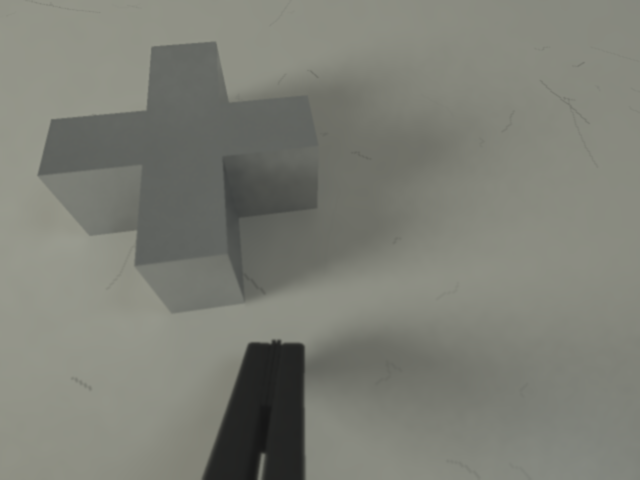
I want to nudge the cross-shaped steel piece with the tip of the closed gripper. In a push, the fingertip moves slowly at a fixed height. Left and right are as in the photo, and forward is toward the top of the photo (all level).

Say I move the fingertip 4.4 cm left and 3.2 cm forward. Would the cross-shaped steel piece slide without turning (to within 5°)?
No

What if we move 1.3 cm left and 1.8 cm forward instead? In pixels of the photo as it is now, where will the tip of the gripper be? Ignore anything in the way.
(236, 300)
